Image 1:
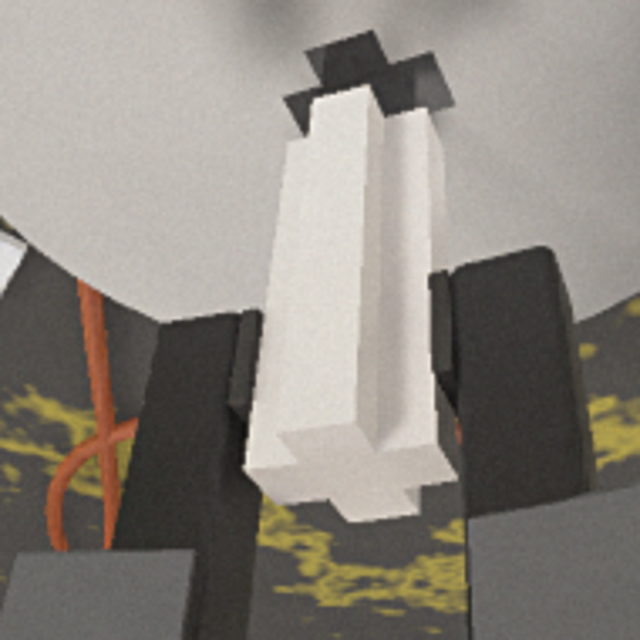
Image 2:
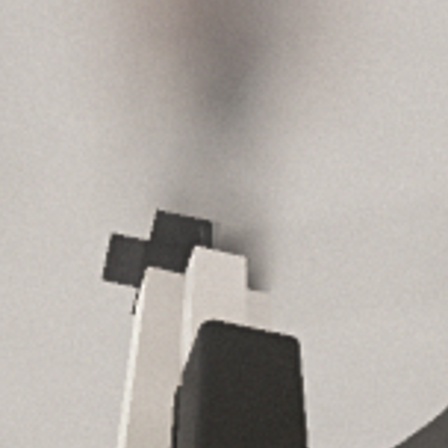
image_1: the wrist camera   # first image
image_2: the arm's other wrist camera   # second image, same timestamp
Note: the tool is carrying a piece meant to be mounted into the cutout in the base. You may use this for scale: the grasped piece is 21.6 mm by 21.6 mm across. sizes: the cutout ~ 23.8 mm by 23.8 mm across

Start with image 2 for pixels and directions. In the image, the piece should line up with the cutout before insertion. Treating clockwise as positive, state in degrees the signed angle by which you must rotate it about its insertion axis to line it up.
-2°
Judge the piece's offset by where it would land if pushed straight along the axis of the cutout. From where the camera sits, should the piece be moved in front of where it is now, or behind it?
in front
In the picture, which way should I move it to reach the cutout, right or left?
left
